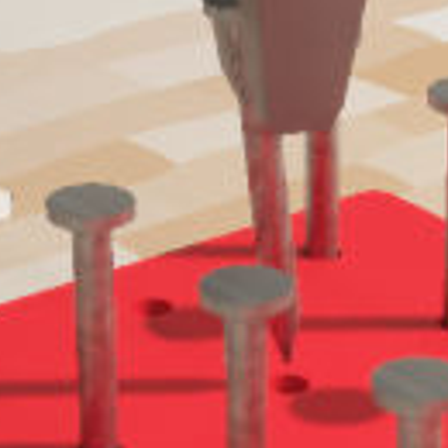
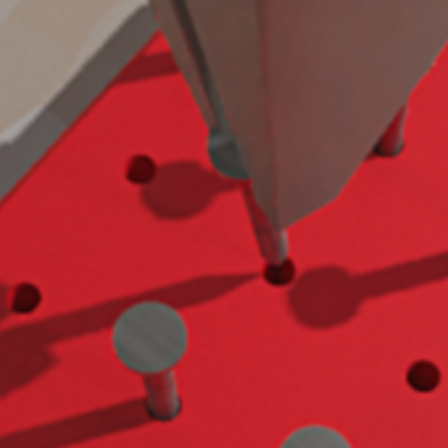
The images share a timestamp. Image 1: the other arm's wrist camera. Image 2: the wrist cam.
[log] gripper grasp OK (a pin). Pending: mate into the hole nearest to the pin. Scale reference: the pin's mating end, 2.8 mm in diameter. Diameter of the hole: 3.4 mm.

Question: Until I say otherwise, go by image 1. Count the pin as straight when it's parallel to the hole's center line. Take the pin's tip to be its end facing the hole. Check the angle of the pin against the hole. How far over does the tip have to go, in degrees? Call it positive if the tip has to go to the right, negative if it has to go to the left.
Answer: -5.8°

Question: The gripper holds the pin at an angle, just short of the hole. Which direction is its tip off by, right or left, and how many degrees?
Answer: Right, 5.8 degrees

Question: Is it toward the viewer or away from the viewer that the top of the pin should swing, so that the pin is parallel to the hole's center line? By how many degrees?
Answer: Away, 1.5°
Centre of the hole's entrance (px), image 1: [288, 384]
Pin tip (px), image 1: [287, 363]
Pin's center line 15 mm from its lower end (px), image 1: [267, 181]
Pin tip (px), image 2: [278, 263]
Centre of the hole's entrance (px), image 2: [278, 270]
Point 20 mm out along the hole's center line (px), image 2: [279, 185]
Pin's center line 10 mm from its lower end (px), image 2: [268, 227]
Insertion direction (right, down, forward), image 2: [0.00, 0.33, 0.94]
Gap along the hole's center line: 2 mm
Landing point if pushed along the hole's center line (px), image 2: [278, 269]
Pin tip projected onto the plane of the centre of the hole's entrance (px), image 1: [287, 383]
